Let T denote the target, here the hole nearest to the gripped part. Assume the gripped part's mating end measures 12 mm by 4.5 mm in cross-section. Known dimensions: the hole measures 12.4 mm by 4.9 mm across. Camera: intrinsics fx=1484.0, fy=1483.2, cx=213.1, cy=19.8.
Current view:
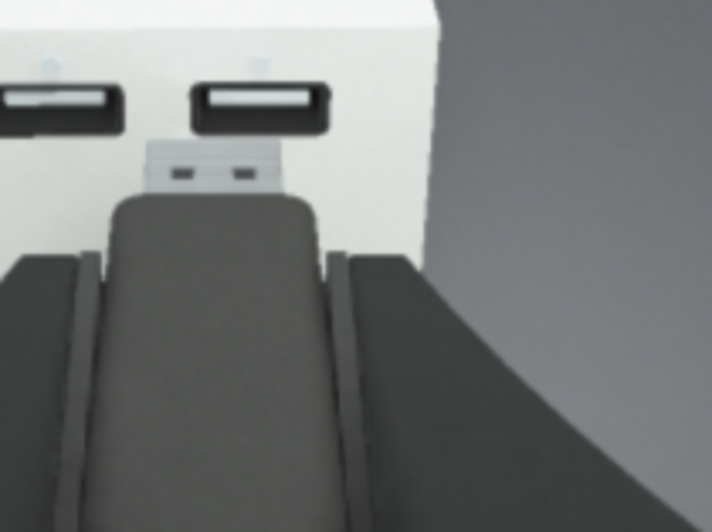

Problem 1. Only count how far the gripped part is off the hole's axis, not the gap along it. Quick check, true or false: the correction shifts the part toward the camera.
False
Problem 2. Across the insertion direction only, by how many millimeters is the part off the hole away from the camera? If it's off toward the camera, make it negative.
-2.0 mm
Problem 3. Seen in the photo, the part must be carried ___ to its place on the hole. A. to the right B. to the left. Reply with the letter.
A
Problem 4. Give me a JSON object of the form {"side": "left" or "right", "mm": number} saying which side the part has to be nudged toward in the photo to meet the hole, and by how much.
{"side": "right", "mm": 4.5}
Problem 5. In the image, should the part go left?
No
